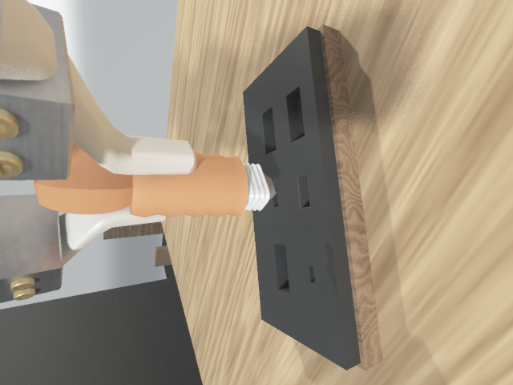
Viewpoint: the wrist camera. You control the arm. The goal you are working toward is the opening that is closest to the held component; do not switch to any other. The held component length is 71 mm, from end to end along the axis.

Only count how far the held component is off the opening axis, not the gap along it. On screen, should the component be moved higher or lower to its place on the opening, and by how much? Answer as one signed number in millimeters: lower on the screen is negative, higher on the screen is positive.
-2.0 mm
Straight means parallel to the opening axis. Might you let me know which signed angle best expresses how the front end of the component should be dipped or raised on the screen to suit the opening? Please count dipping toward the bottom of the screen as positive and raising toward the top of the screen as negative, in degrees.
-4°
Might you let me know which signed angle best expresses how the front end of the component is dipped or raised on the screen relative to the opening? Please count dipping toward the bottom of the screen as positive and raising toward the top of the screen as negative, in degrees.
+4°
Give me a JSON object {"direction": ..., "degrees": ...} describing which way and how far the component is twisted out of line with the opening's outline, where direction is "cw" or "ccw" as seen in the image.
{"direction": "ccw", "degrees": 29}
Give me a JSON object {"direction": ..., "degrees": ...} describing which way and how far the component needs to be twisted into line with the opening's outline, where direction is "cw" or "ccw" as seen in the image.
{"direction": "cw", "degrees": 29}
